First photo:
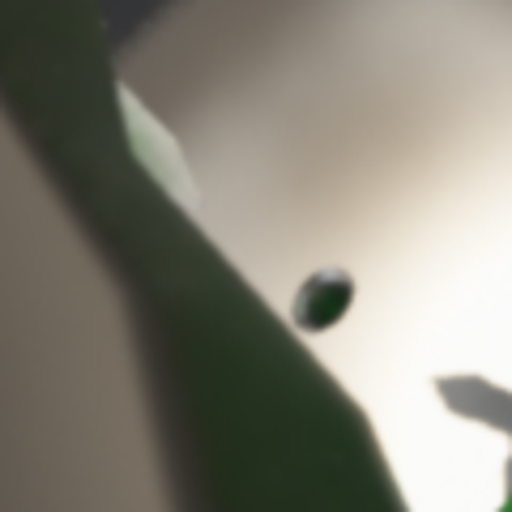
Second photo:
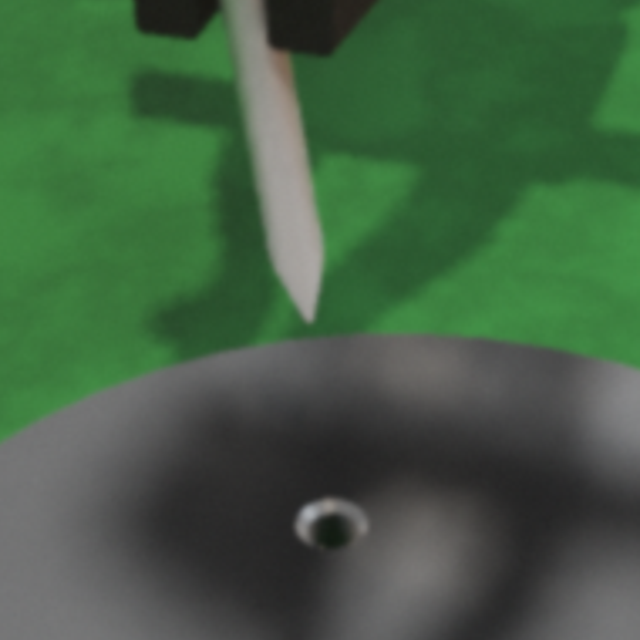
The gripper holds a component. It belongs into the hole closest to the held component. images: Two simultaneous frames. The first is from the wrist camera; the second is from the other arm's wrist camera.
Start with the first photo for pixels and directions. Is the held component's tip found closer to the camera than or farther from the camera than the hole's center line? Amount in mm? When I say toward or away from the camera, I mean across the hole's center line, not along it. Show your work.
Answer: The first photo: tip at (198, 206), hole at (322, 300)
The second photo: tip at (309, 318), hole at (332, 524)
Let g be the gap along the axis, d the offset away from the first photo's camera, and s the offset downward in the first photo
s ≈ -0.5 mm
In the first photo it looks 14.2 mm out along the axis: 0.67 g + 0.74 d = 14.2
In the second photo it looks 21.1 mm out along the axis: 0.71 g - 0.68 d + 0.15 s = 21.1
Solving: g = 25.8 mm, d = -4.2 mm
=> 4.2 mm closer
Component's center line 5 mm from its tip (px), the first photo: (168, 177)
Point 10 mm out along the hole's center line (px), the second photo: (329, 457)
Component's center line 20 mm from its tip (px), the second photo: (277, 153)
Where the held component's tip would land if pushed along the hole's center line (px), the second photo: (318, 500)
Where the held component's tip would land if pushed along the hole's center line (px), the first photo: (350, 312)
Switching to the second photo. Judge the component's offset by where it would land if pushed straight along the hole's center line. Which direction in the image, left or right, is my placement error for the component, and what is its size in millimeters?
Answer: Left, 1.4 mm
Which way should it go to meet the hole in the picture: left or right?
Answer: Right
